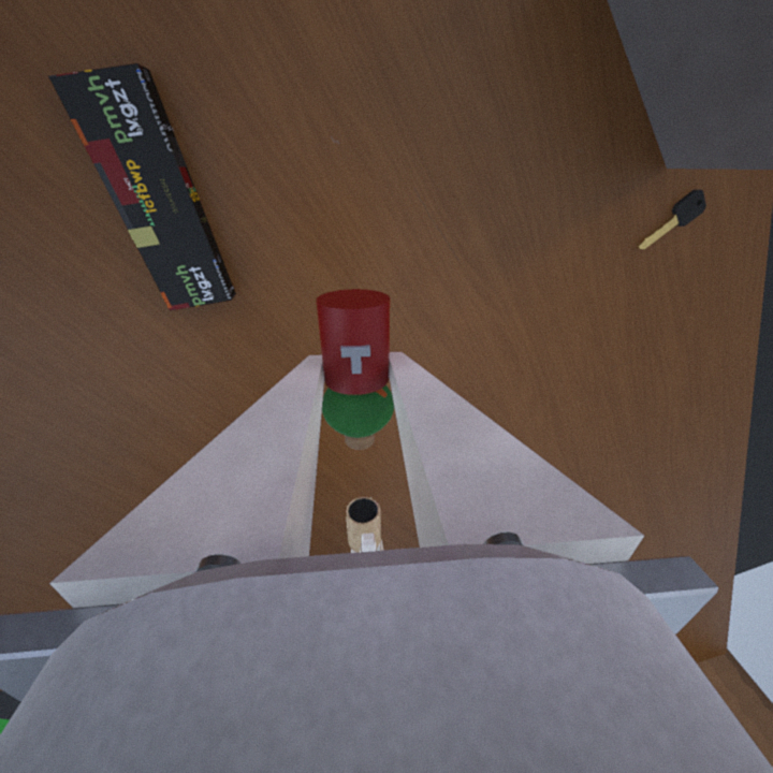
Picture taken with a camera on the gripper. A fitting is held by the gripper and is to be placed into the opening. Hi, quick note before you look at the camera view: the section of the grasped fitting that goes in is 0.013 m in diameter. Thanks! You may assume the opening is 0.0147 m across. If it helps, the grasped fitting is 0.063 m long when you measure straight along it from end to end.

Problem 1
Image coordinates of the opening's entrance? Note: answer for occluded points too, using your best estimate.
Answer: (363, 510)
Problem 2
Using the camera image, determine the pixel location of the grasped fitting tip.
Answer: (359, 440)
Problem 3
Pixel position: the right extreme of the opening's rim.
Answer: (377, 509)
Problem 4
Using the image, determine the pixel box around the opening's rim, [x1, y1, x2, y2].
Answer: [348, 498, 377, 522]
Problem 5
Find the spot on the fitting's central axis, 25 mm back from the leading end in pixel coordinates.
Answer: (357, 392)
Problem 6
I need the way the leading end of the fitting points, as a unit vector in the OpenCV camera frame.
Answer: [0.00, 0.85, 0.52]
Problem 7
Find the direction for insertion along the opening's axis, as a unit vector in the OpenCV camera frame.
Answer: [0.00, 0.85, 0.52]
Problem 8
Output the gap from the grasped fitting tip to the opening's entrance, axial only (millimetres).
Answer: 45.5 mm
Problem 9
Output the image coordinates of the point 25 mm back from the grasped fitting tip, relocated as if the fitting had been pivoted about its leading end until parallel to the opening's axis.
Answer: (357, 392)
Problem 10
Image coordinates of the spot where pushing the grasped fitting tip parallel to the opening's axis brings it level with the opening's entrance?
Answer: (363, 508)
